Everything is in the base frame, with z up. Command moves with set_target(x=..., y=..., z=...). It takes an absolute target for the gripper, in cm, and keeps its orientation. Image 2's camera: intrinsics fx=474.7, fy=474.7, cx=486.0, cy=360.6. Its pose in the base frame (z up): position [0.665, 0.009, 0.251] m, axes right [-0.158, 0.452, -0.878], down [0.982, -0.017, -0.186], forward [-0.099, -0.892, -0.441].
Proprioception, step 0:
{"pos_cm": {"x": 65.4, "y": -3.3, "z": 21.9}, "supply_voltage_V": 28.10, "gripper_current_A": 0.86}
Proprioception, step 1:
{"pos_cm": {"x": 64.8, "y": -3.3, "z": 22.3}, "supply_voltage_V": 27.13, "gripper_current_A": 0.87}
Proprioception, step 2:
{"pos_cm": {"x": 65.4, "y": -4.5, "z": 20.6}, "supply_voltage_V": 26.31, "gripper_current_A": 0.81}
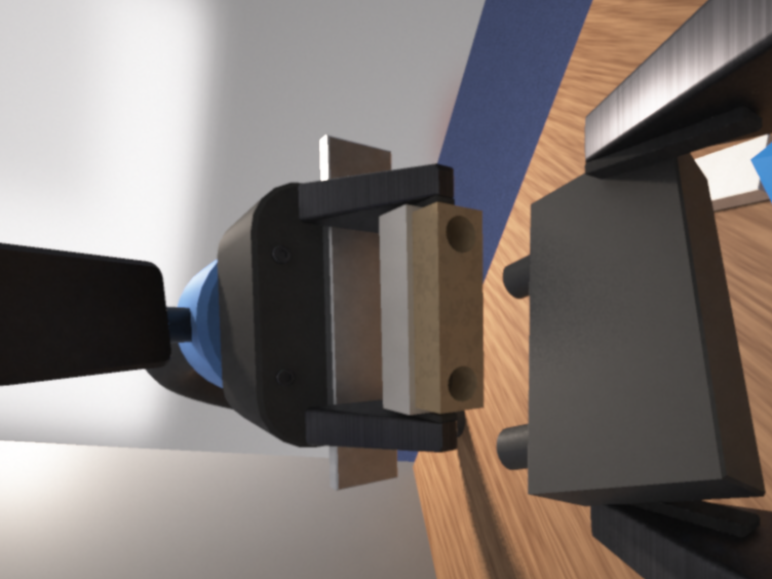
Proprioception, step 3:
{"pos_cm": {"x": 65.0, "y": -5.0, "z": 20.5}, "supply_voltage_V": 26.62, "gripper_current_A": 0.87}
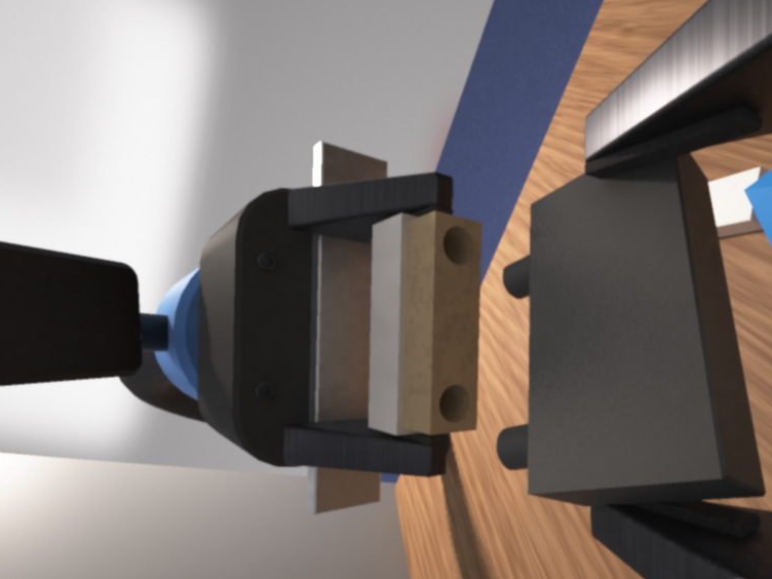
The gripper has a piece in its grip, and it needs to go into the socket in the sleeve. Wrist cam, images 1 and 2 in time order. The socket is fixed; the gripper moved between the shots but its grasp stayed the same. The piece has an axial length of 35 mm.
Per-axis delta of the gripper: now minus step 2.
{"x": -0.4, "y": -0.5, "z": -0.1}
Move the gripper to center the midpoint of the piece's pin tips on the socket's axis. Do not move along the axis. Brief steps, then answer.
Now at {"x": 65.0, "y": -5.0, "z": 20.5}
Move by {"x": -0.7, "y": 0.0, "z": 0.1}
x: 65.0 - 0.7 = 64.3
y: -5.0 + 0.0 = -5.0
z: 20.5 + 0.1 = 20.6
=> set_target(x=64.3, y=-5.0, z=20.6)
